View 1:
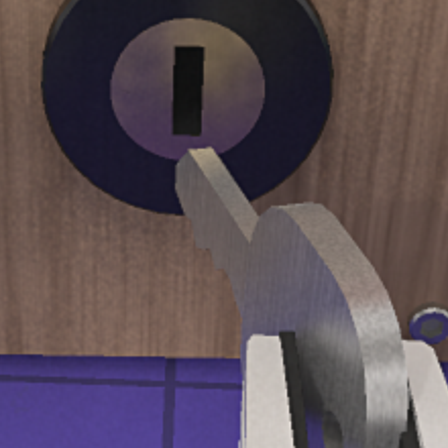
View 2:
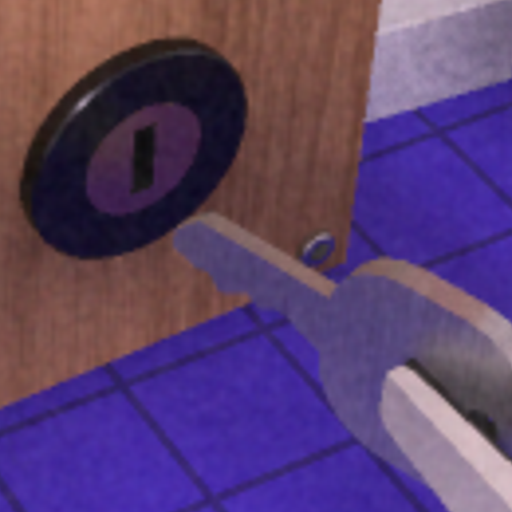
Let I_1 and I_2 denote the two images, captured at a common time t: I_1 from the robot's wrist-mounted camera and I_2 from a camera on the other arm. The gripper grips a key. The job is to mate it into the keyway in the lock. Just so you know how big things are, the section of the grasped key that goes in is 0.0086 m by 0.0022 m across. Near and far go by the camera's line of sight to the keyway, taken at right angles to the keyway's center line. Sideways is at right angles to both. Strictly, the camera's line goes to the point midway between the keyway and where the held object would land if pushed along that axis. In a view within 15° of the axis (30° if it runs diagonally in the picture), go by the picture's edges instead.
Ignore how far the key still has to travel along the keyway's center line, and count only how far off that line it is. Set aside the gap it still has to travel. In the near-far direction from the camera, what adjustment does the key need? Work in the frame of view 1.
Move it nearer the camera.
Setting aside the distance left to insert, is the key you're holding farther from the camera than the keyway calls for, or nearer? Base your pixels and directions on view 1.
Farther
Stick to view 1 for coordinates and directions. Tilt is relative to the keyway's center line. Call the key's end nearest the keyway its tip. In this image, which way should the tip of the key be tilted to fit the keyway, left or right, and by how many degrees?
Right, 17 degrees
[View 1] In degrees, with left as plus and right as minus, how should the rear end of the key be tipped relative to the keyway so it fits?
+17°
